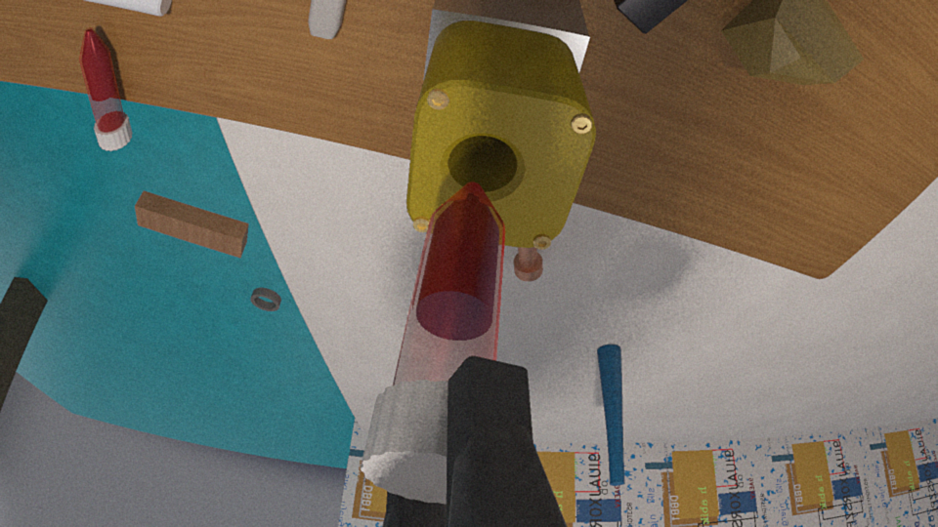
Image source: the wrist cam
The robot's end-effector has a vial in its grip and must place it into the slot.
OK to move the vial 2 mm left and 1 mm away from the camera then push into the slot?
Not yet. That move goes the wrong way. Tilt the vial's back end 3 deg right, pivoting on its tip. Move the vial 2 mm right and 1 mm away from the camera. Then push it straight in.
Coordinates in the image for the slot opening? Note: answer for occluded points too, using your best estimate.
(482, 169)
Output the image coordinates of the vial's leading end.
(472, 189)
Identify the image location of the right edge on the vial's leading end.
(481, 189)
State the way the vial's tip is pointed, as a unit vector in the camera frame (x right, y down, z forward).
[0.09, -0.70, 0.71]
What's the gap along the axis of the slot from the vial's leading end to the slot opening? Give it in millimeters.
10 mm
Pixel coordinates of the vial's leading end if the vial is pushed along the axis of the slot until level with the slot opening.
(474, 166)
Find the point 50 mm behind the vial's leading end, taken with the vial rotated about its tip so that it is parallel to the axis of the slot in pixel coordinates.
(462, 355)
